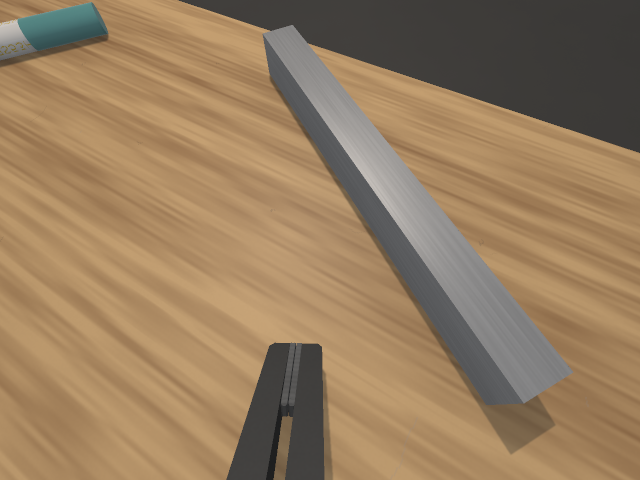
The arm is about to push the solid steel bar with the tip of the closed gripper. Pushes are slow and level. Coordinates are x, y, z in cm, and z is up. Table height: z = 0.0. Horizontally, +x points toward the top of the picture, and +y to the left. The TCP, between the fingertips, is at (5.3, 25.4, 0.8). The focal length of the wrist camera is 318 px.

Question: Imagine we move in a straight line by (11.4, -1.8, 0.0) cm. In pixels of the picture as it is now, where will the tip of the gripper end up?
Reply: (342, 100)

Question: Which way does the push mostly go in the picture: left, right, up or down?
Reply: up

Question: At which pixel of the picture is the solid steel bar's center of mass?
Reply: (365, 167)

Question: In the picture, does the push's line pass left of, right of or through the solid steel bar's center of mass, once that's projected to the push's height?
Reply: Left of it

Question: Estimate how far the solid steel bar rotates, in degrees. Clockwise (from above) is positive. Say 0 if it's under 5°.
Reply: 13
